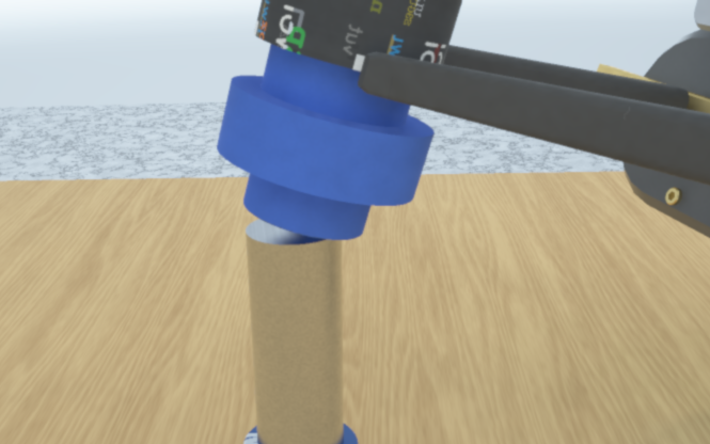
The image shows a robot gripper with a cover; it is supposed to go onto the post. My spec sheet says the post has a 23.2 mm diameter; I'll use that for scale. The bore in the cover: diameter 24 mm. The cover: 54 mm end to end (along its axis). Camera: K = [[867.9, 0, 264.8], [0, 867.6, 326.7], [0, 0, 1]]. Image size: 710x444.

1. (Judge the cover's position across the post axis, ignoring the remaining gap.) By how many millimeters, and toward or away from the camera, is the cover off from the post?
4 mm toward the camera.
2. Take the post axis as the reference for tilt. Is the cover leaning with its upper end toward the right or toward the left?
Its upper end is leaning toward the right.
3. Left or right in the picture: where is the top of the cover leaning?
Right
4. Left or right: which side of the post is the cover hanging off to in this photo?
right
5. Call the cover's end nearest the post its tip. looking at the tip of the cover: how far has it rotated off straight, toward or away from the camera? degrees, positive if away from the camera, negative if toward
-2°
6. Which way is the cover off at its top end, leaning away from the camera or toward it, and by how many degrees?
Away from the camera, 2°
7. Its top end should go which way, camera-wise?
Toward the camera.
